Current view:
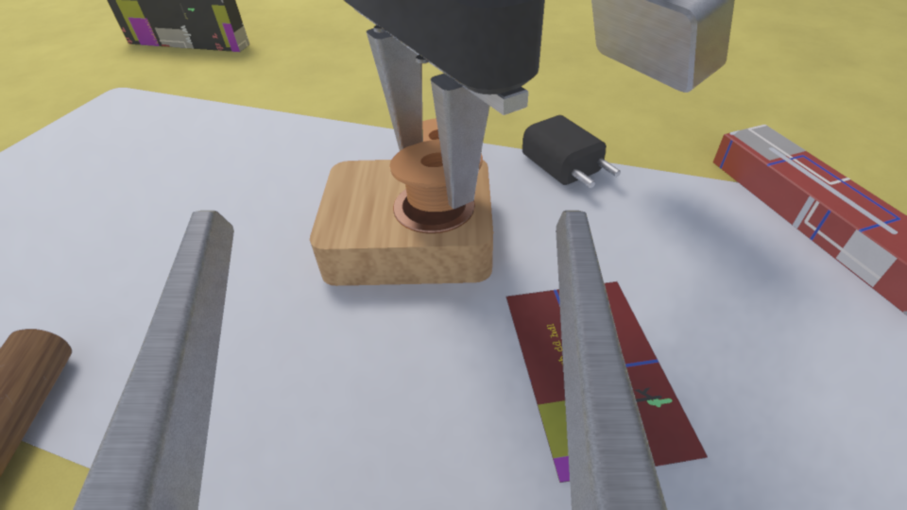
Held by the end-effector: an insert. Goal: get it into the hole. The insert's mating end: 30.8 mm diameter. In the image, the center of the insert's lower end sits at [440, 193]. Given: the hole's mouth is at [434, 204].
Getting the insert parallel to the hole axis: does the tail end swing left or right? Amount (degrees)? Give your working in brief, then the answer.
Bottom at [440, 193]
10 mm back along its center line: [437, 174]
If it were straight, that would be at [438, 175]
The difference has a component of 0.8 px left
At about 2.2 px/mm, that's 0.8 / 2.2 = 0.4 mm
Its tail end leans asin(0.4 / 10) = 2° that way, so its bottom points right
Answer: 2 deg right
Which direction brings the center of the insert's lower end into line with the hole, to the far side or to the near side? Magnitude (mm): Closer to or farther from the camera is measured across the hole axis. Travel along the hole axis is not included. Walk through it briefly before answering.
Bottom at [440, 193], hole at [434, 204]
Gap along the axis ≈ 8.6 mm
Pushed straight in, it lands at [441, 207]
Its miss has a component of 4.1 px to the near side
Scale that way ≈ 1.3 px/mm
Offset = 4.1 / 1.3 = 3.2 mm
Answer: 3.2 mm to the far side
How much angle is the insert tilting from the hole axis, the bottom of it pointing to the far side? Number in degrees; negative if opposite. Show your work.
If it were straight, the insert would be seen about 53° from end-on
It's seen about 59° from end-on
Its tail end leans 59 - 53 = 6° to the far side, so its bottom points to the near side
Answer: -6
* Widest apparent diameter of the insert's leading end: 65 px
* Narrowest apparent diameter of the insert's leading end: 34 px
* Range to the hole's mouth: 24.2 cm
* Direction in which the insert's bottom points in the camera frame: [0.08, 0.77, 0.63]
